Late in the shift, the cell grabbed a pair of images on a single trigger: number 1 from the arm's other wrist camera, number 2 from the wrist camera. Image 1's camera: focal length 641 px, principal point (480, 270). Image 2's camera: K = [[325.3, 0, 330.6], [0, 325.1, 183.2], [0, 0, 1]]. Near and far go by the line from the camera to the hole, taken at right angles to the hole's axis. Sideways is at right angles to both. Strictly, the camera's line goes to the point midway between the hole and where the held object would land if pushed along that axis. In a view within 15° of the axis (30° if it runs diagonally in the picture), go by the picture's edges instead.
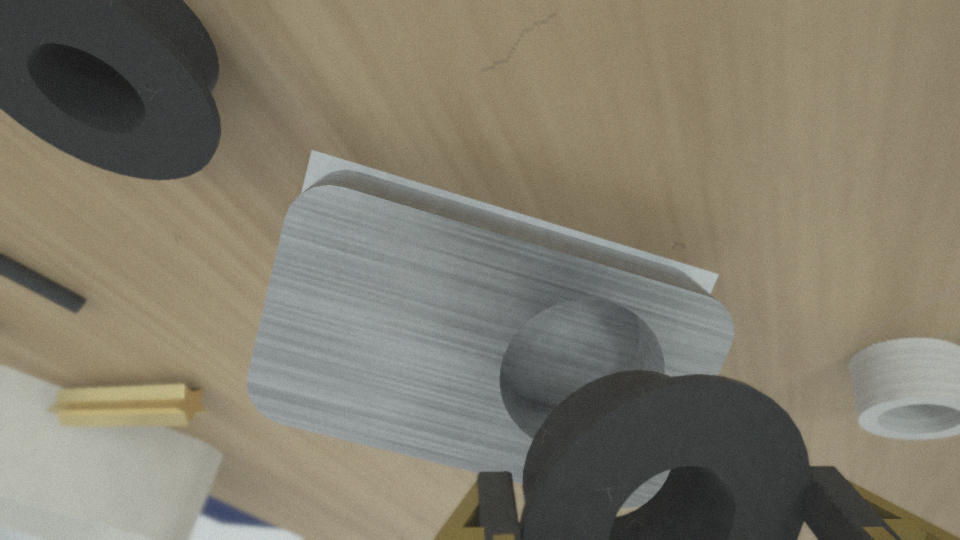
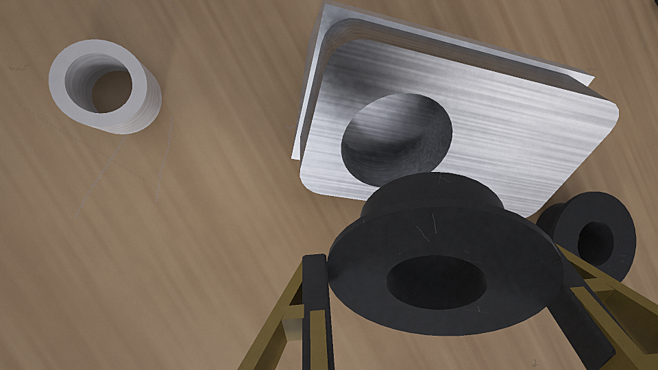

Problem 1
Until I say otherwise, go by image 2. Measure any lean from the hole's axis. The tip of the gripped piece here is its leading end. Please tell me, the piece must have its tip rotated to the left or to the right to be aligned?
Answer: To the left.
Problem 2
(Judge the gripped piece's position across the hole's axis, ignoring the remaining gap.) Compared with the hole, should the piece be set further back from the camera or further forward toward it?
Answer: Further forward
